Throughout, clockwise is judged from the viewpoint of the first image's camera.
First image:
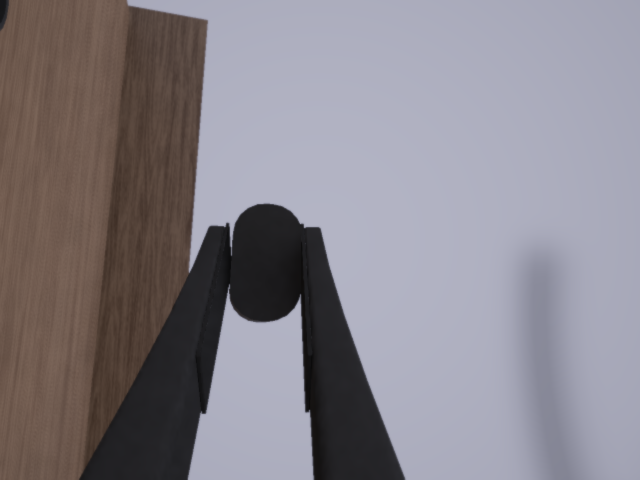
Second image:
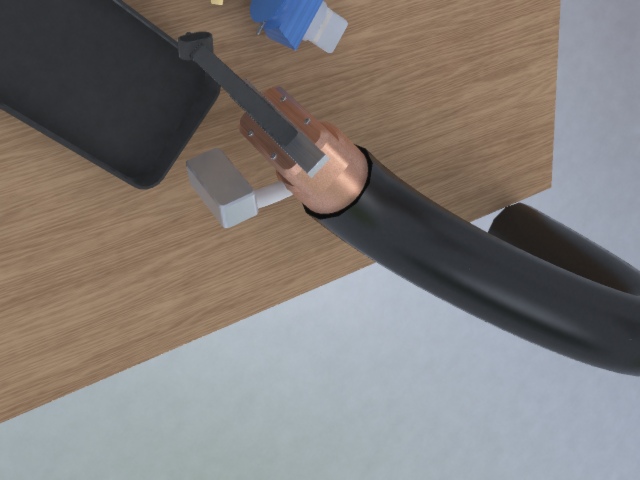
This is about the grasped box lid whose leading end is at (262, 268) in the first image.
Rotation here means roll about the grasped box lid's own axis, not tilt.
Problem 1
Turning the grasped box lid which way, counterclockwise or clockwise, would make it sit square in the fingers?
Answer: Counterclockwise
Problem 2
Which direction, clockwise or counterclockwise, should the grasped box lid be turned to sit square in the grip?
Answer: Counterclockwise
